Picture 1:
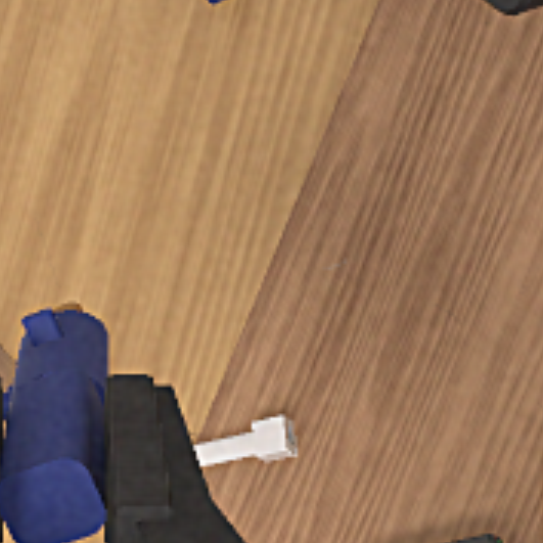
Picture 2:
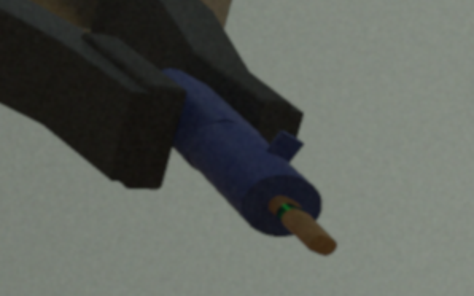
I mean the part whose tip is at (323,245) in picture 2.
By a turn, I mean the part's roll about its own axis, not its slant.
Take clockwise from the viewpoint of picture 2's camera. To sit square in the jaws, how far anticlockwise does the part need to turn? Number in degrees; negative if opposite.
+22

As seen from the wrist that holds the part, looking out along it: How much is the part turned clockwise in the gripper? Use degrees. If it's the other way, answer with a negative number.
-22
